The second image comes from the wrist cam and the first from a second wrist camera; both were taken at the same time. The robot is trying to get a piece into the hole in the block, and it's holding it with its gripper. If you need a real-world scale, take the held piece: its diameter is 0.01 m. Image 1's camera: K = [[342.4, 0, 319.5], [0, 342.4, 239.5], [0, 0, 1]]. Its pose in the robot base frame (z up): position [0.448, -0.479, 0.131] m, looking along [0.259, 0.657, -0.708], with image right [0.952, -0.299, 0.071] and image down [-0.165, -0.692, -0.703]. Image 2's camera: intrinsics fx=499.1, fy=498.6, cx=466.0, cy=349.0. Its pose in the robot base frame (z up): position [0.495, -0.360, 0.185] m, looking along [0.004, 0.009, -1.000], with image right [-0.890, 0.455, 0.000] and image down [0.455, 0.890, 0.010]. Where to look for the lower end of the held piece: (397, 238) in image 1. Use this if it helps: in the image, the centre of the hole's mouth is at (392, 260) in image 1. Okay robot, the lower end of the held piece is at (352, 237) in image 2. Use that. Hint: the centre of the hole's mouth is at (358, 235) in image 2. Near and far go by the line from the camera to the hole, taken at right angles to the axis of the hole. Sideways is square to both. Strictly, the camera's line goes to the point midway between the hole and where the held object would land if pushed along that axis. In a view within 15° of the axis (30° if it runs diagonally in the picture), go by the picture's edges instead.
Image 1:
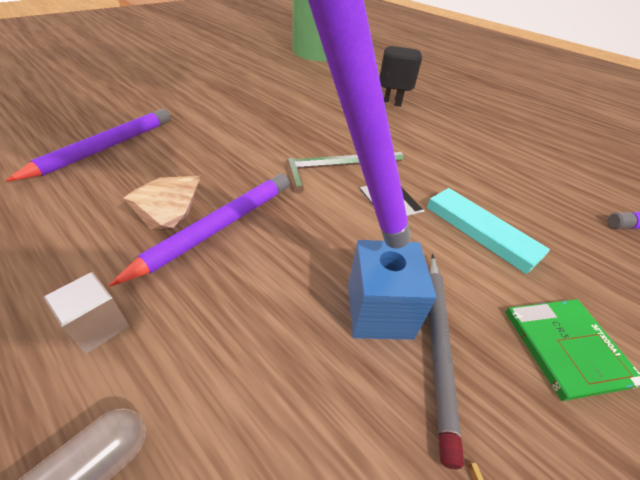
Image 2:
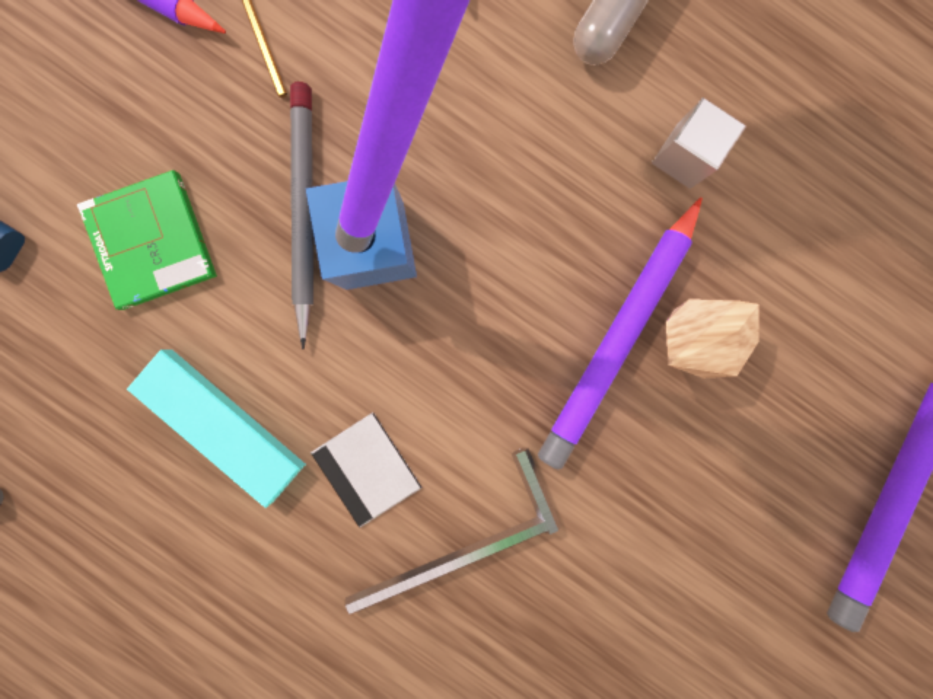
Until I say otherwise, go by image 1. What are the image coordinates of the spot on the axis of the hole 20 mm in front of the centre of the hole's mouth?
(405, 223)
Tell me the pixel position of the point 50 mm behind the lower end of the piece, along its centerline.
(371, 138)
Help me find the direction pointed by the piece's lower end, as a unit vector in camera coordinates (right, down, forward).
[0.32, 0.54, 0.78]
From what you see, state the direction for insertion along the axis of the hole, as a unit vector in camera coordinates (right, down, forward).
[-0.07, 0.70, 0.71]
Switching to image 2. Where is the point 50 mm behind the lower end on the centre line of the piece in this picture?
(388, 129)
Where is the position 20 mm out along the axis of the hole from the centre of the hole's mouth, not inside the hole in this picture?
(342, 219)
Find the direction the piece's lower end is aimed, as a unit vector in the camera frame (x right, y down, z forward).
[-0.35, 0.22, 0.91]
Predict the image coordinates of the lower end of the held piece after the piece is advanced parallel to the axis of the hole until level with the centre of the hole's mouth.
(359, 244)
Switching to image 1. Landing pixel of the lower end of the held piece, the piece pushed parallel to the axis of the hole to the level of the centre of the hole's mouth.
(392, 255)
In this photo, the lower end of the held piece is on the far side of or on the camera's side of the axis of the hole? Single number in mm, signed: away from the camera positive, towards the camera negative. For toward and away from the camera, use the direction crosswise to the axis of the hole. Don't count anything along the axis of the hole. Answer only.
+3
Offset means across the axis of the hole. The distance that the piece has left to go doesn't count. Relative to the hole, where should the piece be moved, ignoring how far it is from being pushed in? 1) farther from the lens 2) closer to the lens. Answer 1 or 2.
2
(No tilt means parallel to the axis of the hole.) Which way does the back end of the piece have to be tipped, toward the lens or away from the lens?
Away from the lens
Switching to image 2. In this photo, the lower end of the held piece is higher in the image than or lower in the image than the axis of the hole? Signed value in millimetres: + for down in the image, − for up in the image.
+3
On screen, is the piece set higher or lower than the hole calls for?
lower
